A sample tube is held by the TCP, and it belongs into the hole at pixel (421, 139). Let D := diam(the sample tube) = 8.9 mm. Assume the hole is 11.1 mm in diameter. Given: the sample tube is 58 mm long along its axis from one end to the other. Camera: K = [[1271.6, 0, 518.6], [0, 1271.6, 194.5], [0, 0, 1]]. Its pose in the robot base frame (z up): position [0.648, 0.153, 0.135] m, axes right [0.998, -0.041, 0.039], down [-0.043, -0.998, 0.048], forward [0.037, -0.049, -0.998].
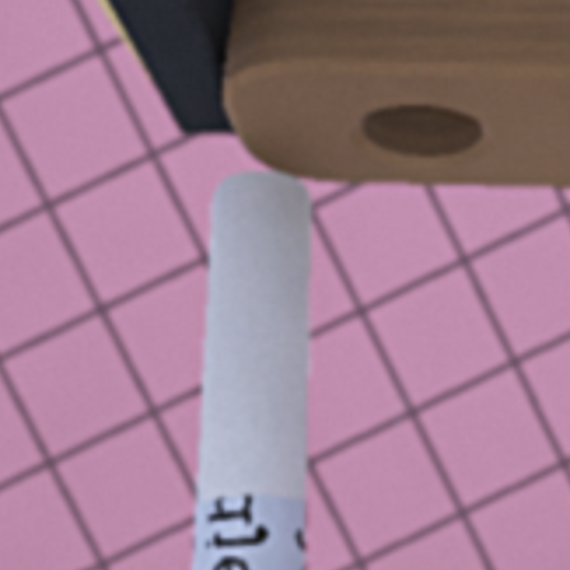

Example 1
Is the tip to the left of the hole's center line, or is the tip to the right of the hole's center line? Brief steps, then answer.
Tip at x=262, y=188, hole at x=421, y=139
Gap along the axis ≈ 3.3 mm
Pushed straight in, it lands at x=266, y=156
Its miss has a component of 153.0 px to the left
Scale that way ≈ 10.97 px/mm
Offset = 153.0 / 10.97 = 13.9 mm
Answer: left
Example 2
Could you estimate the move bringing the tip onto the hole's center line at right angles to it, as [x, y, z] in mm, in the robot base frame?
[14.7, 1.1, 4.4]
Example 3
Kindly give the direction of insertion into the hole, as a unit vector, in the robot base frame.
[0.07, 0.89, -0.46]
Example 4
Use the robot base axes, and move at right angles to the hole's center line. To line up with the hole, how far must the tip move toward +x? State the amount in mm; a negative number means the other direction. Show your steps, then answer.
Move to the right ≈ 13.9 mm, along [0.99, -0.13, -0.10]
Move away from the viewer ≈ -6.5 mm, along [-0.15, -0.45, -0.88]
x: 13.9 × 0.99 + -6.5 × -0.15 = 14.7 mm
Answer: +14.7
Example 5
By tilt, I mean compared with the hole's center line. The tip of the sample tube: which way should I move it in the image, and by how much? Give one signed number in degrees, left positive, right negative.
-4°
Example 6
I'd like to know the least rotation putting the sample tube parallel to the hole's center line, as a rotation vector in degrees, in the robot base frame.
[-1, -2, -3]
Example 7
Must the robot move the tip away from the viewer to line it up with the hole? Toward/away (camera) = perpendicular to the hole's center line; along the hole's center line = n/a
no
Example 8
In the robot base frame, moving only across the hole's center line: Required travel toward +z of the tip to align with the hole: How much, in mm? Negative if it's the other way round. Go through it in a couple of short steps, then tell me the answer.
Move to the right ≈ 13.9 mm, along [0.99, -0.13, -0.10]
Move away from the viewer ≈ -6.5 mm, along [-0.15, -0.45, -0.88]
z: 13.9 × -0.1 + -6.5 × -0.88 = 4.3 mm
Answer: +4.3
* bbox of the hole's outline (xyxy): [360, 110, 482, 165]
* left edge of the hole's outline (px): x=360, y=133
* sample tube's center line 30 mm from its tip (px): x=251, y=518
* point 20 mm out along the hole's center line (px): x=409, y=351
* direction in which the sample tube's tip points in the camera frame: [-0.05, -0.92, 0.40]
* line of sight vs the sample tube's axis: 66 deg
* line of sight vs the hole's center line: 63 deg
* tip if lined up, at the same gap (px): x=419, y=172
